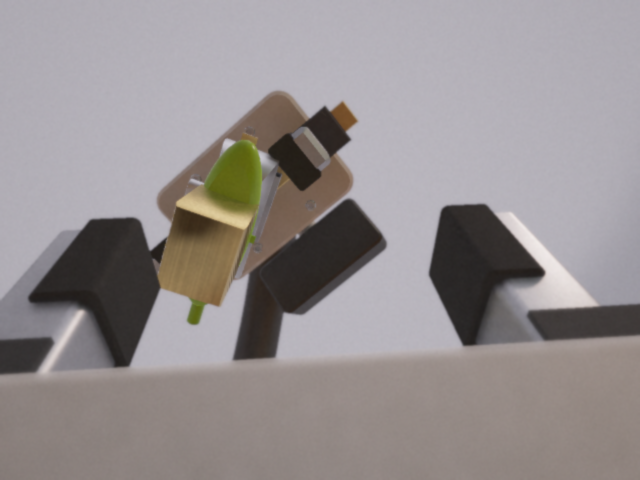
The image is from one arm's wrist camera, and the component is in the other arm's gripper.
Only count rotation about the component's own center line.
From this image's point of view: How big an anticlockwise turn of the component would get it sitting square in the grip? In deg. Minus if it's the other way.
-30

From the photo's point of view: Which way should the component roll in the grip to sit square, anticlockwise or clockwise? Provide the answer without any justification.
Clockwise

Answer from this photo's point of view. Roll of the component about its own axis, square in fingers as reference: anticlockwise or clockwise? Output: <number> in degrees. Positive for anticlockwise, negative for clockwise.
30

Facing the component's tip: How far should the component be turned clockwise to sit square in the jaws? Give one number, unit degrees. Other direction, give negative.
30
